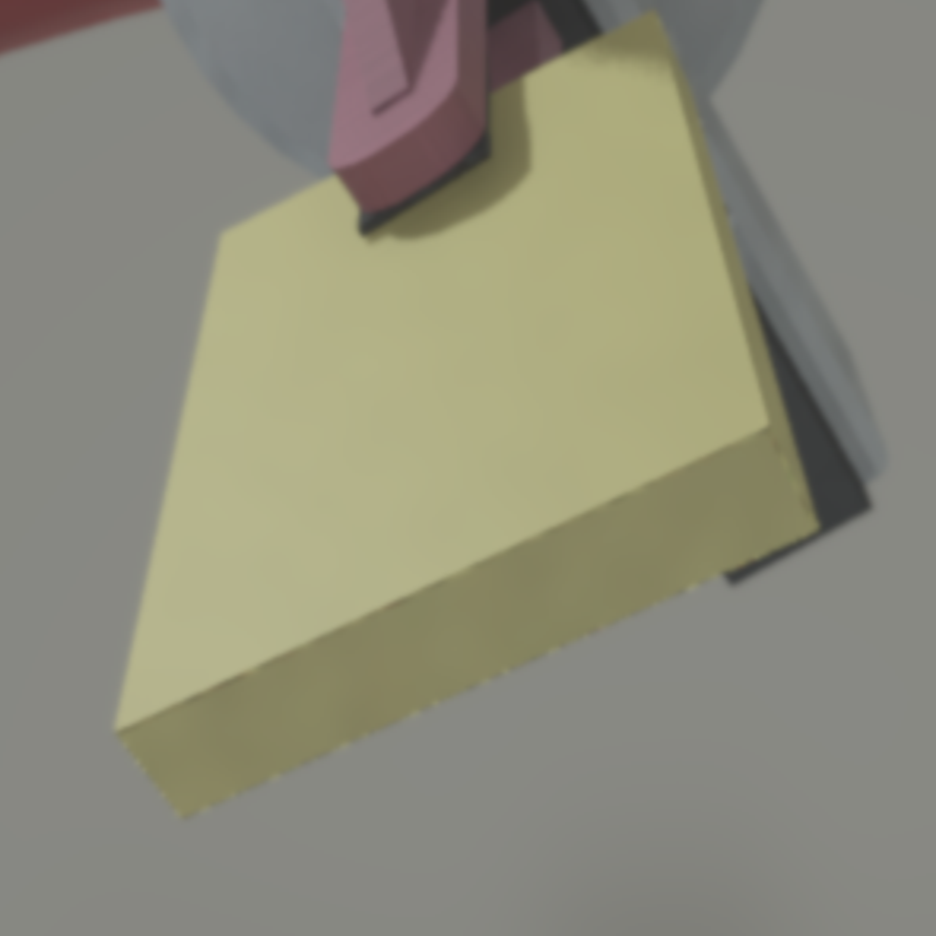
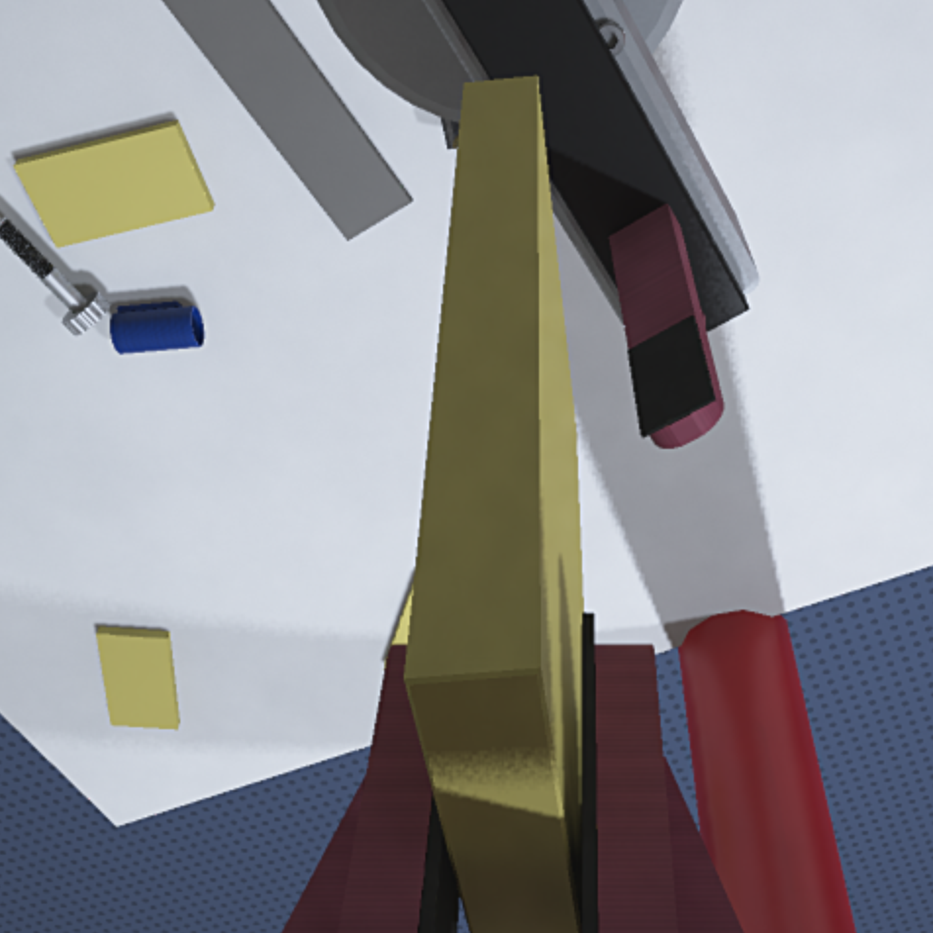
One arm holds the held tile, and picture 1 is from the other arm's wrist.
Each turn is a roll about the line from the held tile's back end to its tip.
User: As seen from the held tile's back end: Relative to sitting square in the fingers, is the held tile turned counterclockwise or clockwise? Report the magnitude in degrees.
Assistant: counterclockwise, 5.1°

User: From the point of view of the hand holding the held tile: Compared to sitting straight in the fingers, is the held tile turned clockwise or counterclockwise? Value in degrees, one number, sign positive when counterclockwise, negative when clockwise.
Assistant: 5.1

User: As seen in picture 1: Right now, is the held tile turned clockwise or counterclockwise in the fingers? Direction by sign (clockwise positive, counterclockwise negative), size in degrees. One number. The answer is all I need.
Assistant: 5.1
